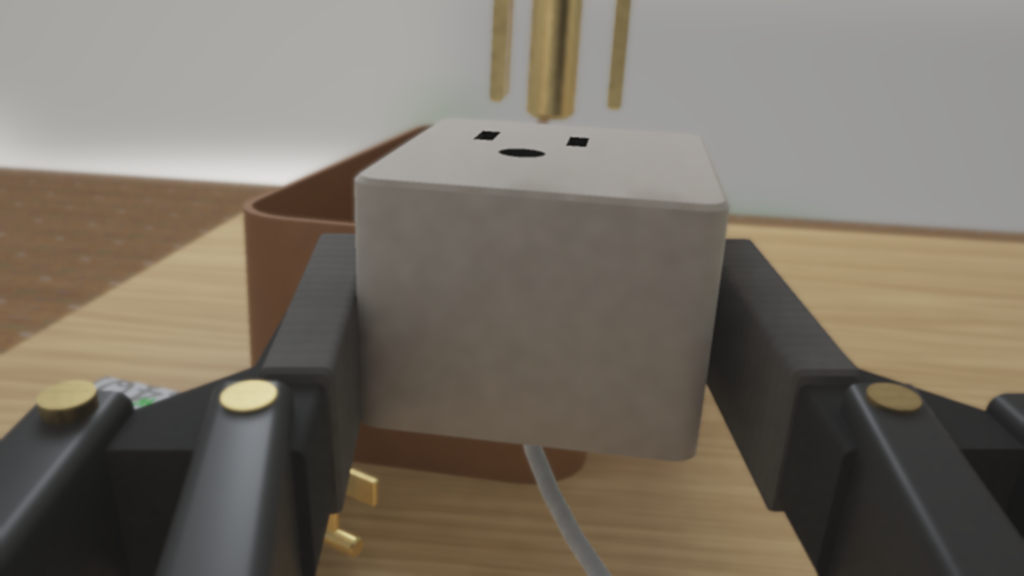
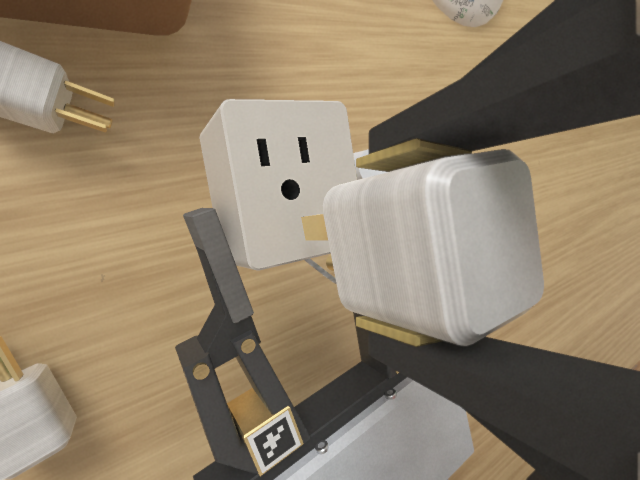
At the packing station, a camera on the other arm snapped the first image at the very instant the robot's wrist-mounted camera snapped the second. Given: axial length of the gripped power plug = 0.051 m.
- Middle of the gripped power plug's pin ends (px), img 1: [553, 108]
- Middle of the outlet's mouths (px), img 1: [527, 144]
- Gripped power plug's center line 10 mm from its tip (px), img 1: [560, 9]
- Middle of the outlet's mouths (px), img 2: [287, 169]
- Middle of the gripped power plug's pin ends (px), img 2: [328, 241]
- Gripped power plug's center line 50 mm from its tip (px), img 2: [497, 243]
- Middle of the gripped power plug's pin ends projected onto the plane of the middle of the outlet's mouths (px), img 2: [314, 241]
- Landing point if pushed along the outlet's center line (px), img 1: [548, 183]
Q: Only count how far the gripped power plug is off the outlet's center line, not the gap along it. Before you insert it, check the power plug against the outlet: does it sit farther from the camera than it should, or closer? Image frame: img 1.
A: Closer
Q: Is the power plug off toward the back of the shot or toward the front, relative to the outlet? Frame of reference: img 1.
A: Toward the front
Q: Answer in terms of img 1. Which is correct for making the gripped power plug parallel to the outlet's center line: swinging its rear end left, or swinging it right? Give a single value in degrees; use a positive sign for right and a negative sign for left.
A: 0
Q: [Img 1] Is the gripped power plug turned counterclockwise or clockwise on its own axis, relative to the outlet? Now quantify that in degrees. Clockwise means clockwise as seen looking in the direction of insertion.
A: Counterclockwise, 2°
